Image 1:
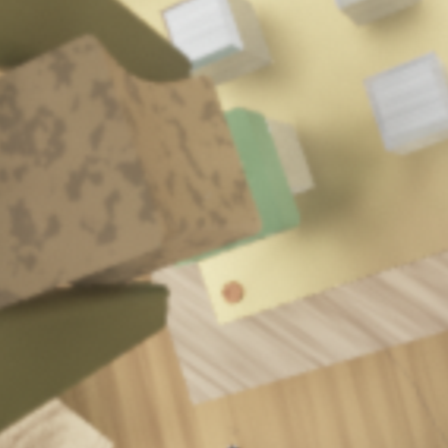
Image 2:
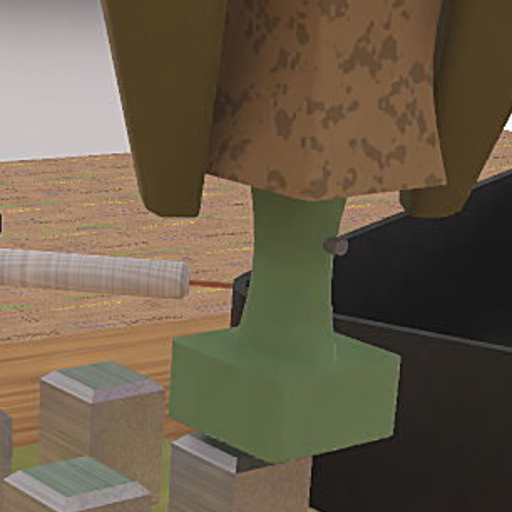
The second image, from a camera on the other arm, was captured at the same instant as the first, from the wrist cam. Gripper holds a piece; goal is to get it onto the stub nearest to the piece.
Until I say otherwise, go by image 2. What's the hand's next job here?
Move the piece 4.8 mm left. Then push it straight on.
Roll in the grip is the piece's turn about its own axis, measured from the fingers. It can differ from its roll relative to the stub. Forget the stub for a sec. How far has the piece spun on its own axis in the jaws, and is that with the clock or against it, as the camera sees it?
26 degrees against the clock
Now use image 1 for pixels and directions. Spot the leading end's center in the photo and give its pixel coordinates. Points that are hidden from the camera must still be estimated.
[228, 188]
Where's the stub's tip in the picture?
[242, 164]
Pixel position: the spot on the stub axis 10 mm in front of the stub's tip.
[223, 162]
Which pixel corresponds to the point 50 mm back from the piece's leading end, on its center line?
[92, 186]
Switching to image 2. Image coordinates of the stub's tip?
[242, 439]
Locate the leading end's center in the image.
[279, 425]
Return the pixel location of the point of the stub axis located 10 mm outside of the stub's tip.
[247, 367]
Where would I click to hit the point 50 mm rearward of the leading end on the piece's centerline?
[308, 42]
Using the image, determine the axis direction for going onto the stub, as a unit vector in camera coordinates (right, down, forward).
[-0.03, 0.94, 0.34]
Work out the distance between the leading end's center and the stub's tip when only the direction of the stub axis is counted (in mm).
2.3 mm
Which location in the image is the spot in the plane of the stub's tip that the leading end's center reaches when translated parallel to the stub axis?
[278, 441]
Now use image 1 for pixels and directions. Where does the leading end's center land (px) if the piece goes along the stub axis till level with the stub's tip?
[232, 188]
